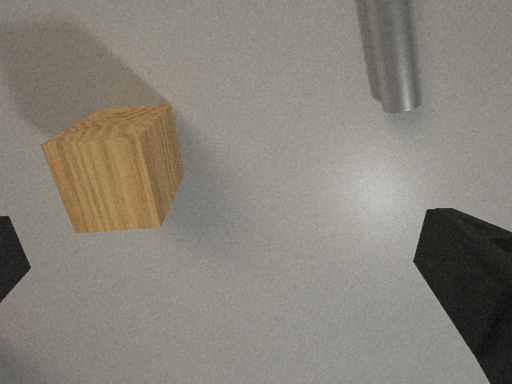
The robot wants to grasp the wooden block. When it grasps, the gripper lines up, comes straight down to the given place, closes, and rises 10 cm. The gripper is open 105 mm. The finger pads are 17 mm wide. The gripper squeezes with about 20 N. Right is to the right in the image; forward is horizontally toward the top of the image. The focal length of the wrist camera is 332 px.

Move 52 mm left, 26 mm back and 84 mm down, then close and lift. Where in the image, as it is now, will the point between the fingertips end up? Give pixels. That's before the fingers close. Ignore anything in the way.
[137, 185]

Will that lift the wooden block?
Yes
